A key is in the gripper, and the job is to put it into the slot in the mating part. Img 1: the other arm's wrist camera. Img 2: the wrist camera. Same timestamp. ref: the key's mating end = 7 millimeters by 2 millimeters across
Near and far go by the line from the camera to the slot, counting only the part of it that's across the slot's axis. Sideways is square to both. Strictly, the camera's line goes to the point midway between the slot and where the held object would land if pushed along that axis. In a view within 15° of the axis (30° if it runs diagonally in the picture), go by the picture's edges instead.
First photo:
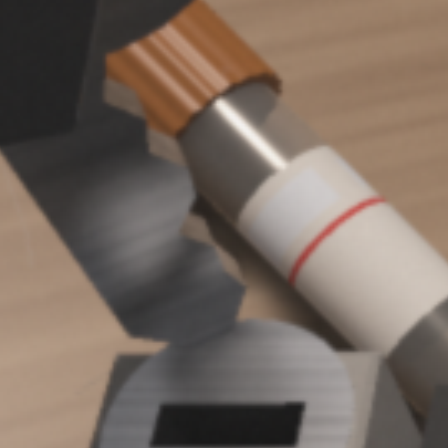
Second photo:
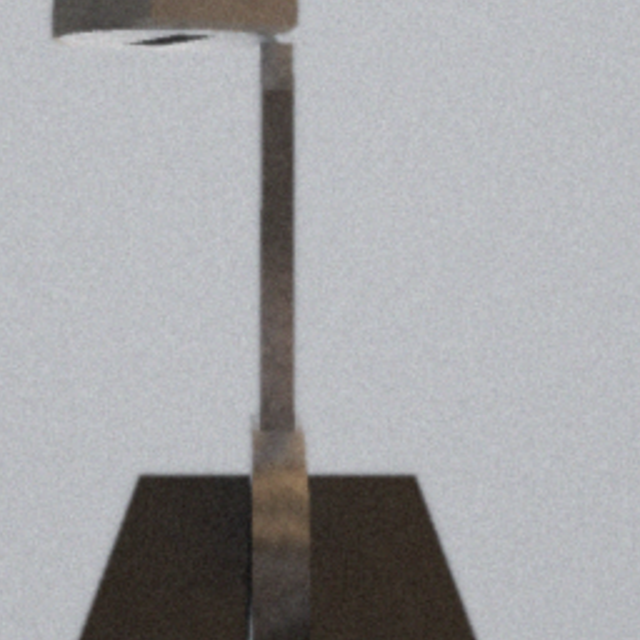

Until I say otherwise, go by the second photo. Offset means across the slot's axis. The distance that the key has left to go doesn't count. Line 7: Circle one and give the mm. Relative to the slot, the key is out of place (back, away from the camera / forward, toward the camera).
Back, away from the camera, 0.9 mm

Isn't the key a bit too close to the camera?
No

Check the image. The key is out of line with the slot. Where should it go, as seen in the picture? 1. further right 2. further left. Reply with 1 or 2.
2

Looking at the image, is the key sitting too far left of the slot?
No
